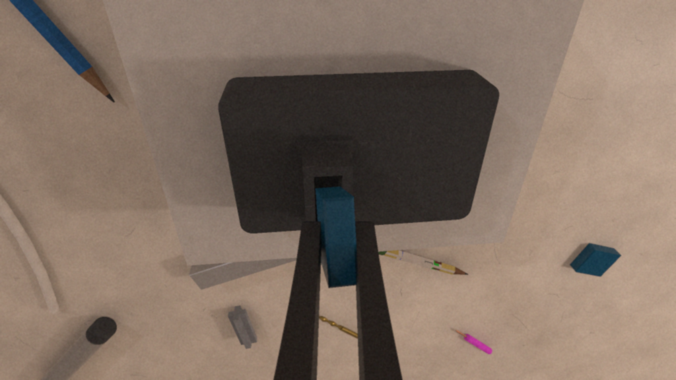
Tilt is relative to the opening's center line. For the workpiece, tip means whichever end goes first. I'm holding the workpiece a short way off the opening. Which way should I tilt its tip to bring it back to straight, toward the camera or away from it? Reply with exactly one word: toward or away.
toward

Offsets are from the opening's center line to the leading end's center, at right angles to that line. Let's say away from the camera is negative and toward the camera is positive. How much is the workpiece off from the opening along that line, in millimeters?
+1.8 mm

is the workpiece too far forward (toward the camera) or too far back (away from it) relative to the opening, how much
too far forward, 1.8 mm

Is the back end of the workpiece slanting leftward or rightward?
It slants rightward.
